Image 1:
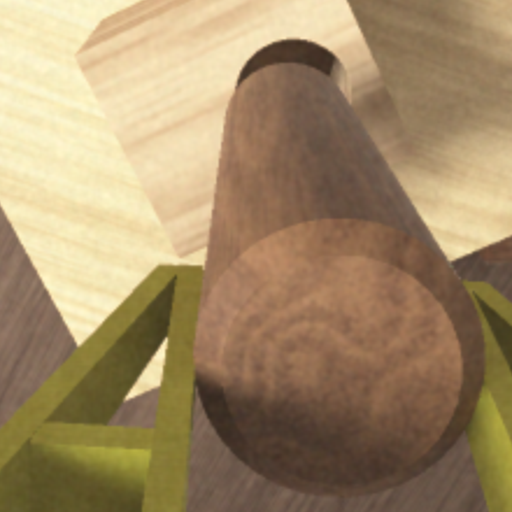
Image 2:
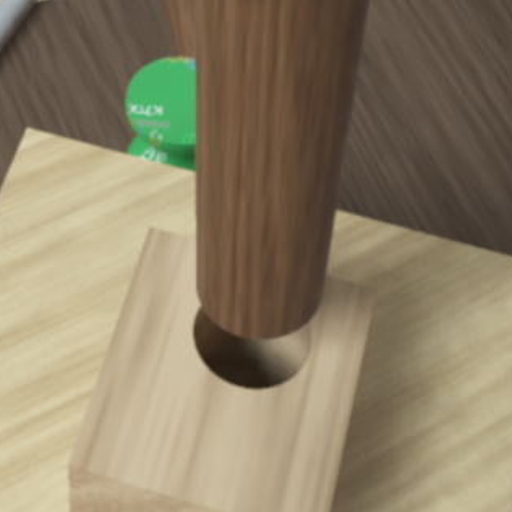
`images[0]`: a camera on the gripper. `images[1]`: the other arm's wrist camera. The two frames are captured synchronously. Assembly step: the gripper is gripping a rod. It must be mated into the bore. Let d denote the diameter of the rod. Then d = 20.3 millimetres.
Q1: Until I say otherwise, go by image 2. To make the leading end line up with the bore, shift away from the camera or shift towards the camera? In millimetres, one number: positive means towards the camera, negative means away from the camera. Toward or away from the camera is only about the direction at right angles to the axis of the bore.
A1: -1.6
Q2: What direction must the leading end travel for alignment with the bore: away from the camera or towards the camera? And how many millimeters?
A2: away, 1.6 mm
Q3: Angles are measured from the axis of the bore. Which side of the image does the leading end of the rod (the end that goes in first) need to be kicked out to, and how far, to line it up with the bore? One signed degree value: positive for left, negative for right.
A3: 5°
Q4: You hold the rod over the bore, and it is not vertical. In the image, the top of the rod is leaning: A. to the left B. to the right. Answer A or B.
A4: A
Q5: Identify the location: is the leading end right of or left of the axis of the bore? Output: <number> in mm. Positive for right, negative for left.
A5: -0.8
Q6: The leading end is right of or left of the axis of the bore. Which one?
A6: left
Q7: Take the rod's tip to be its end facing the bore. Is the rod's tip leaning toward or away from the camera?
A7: It's leaning toward the camera.
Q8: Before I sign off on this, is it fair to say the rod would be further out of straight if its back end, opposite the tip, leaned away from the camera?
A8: Yes
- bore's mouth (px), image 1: [293, 95]
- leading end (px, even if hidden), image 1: [287, 123]
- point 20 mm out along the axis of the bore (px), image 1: [298, 126]
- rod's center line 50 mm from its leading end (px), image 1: [303, 198]
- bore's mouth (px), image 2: [252, 333]
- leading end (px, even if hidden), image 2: [258, 290]
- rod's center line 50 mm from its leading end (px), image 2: [274, 83]
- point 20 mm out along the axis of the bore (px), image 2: [267, 279]
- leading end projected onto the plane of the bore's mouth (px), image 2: [245, 340]
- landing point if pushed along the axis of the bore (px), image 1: [283, 95]
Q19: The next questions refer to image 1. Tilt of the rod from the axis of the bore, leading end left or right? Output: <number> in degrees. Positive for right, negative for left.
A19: 0
